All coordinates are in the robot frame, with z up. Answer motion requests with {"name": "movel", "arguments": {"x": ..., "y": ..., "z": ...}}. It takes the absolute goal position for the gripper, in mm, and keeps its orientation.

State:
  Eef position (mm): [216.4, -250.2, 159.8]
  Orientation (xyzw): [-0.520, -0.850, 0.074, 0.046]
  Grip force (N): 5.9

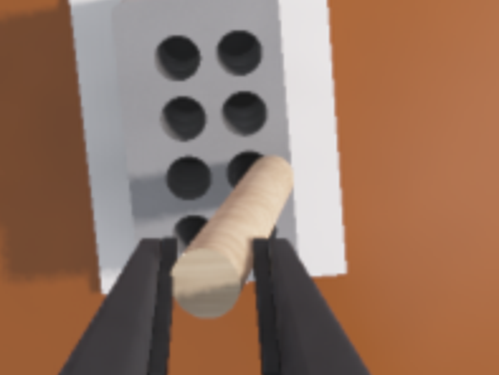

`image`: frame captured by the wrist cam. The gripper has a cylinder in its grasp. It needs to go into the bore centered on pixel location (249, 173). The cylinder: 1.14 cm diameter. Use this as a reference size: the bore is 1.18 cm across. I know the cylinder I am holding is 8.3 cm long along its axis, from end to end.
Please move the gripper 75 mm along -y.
{"name": "movel", "arguments": {"x": 216.4, "y": -325.2, "z": 159.8}}
